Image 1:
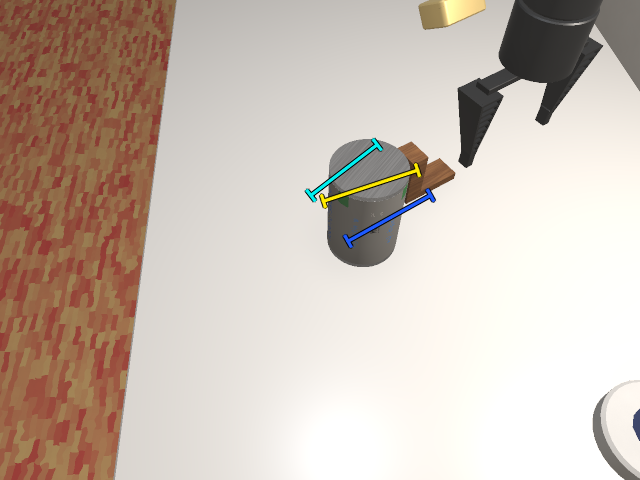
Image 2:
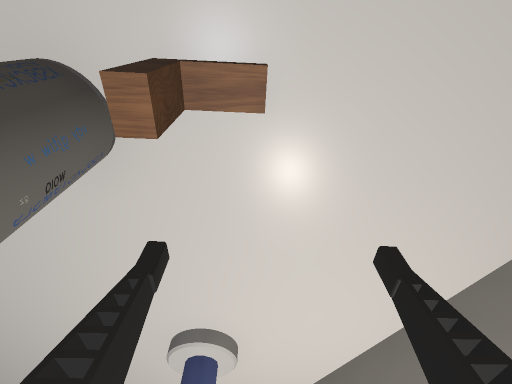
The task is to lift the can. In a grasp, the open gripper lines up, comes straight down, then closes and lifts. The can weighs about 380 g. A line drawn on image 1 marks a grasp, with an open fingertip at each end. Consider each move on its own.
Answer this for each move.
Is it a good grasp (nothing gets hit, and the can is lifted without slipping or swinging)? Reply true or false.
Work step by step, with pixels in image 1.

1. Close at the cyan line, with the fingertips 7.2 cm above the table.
Open fingertips: (310, 195) and (377, 144)
Way in: clear.
The fingers overlap it by 3.8 cm from their tips.
They meet a corner or a slope.
That's too steep for friction to hold.
Answer: false

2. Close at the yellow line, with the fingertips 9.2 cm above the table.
Open fingertips: (323, 201) and (417, 170)
Way in: clear.
The fingers overlap it by 1.8 cm from their tips.
Width at the pads: 7.3 cm
Once gripped, the pads press on it about 5° from head-on.
Weight: about 380 g
Center of mass: (365, 205), 0.7 cm horizontally from the middle of where it's gripped
The pads can hold that.
Answer: true
